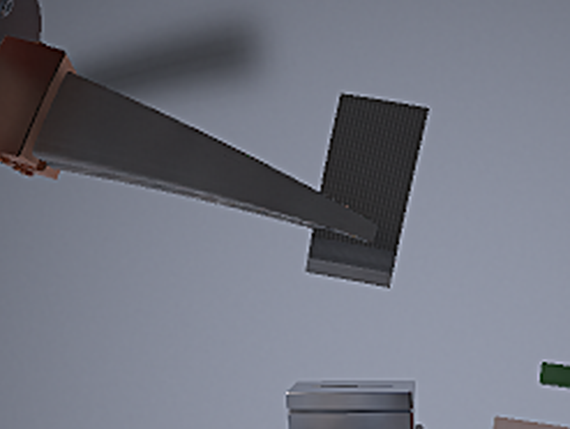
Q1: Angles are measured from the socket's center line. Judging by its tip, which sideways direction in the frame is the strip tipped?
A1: Left
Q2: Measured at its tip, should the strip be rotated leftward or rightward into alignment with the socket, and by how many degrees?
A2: Rightward, 12°
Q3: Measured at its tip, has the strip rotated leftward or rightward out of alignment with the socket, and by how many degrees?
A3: Leftward, 12°
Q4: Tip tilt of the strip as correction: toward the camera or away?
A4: As correction, the tip should be tilted 7° toward the camera.
